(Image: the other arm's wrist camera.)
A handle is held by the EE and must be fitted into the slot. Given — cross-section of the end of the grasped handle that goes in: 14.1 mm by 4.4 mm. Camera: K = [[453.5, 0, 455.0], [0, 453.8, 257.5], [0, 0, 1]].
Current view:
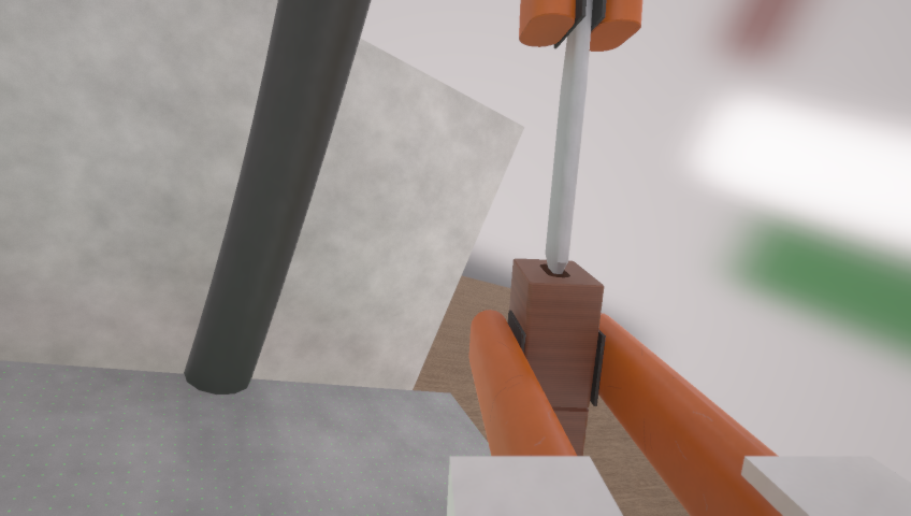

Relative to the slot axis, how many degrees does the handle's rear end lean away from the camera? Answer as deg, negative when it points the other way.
0

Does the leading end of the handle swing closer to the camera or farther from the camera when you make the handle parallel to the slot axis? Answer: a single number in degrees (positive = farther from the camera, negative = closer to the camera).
0
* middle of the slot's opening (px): [554, 270]
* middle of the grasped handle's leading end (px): [555, 270]
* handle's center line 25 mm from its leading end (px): [563, 185]
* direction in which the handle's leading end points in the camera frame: [-0.05, 0.98, 0.21]

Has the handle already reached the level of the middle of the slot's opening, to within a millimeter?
yes
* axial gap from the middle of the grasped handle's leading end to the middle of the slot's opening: 0 mm
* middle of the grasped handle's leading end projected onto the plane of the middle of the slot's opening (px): [554, 271]
